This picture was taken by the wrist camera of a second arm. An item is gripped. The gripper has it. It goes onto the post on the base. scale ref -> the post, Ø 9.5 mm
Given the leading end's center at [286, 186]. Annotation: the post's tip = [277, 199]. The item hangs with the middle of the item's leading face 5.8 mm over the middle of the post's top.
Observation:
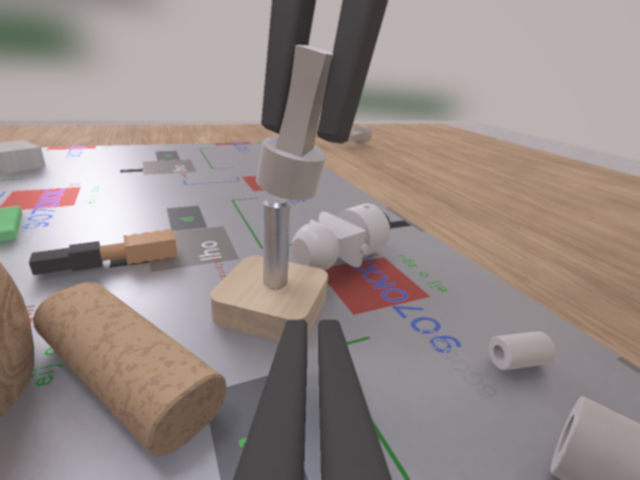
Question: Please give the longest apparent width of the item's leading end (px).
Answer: 61

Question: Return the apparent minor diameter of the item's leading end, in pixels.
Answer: 24

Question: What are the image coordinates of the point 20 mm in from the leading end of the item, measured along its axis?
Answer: [299, 128]

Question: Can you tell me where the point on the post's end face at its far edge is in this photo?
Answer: [277, 196]

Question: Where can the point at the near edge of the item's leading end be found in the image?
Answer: [286, 199]

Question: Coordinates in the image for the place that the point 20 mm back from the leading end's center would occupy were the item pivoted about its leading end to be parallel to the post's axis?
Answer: [288, 125]

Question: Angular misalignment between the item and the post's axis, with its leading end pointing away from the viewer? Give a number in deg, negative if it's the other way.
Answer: +5

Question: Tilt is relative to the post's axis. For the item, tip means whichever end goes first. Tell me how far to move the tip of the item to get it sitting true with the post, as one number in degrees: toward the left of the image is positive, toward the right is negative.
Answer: -10°

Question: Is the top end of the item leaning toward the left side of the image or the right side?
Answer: Right side

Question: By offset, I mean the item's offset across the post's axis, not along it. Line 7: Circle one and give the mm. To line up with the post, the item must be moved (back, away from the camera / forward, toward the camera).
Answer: Back, away from the camera, 2 mm

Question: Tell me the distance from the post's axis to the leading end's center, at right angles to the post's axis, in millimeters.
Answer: 4
